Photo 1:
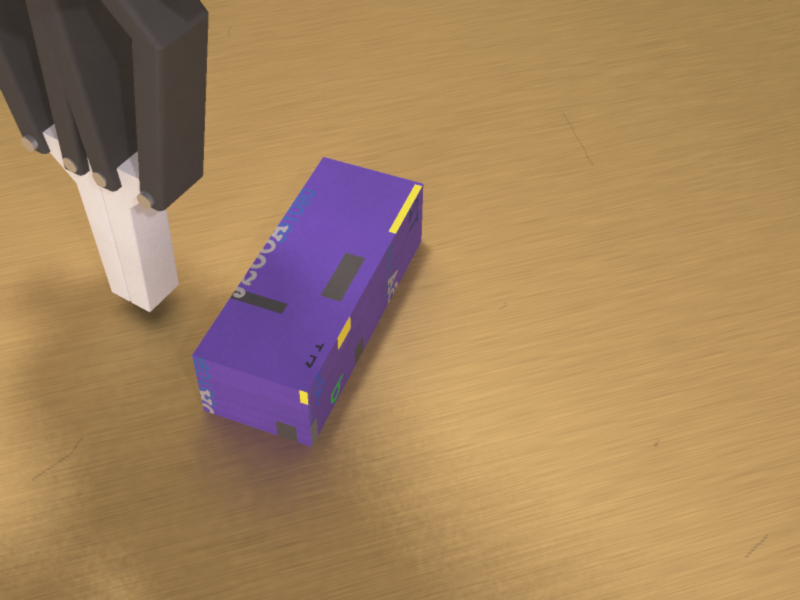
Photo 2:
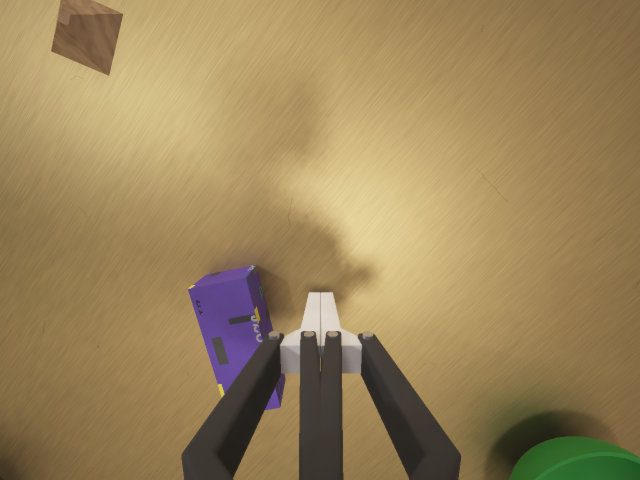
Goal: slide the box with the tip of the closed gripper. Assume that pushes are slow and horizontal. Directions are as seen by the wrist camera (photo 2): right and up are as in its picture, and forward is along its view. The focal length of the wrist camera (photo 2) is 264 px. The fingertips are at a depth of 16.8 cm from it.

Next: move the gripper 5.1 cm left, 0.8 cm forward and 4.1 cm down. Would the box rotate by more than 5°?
Yes

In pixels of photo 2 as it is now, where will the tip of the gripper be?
[244, 360]

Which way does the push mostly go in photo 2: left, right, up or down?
left
